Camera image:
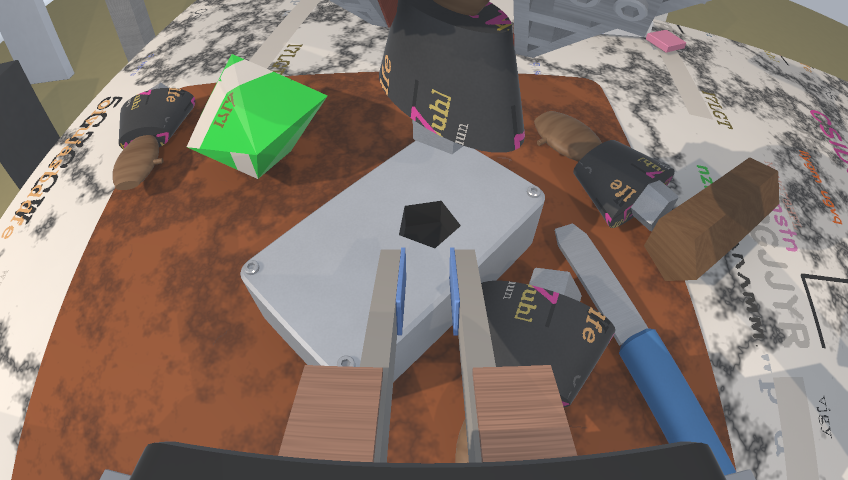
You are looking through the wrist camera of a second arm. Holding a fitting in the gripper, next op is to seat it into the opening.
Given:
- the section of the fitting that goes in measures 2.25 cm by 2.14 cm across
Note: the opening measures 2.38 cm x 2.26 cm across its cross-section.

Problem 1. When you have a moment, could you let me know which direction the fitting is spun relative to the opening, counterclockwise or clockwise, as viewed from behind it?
Clockwise
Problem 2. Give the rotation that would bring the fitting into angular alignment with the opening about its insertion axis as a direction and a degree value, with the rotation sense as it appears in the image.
anticlockwise 3 deg
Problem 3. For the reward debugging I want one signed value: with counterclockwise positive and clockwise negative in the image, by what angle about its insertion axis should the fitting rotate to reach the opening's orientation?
3°
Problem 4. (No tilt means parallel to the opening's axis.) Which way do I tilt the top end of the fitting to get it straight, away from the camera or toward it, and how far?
Away from the camera, 5 degrees
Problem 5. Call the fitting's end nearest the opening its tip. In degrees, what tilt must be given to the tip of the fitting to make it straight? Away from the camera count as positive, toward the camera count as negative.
-5°
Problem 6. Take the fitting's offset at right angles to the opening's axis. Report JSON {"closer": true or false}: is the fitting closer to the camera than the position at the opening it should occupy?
{"closer": false}
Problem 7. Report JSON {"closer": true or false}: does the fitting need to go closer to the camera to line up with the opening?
{"closer": true}
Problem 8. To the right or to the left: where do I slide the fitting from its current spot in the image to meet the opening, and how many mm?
To the left, 5 mm
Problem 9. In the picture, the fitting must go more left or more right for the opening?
More left
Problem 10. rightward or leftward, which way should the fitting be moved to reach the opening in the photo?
leftward
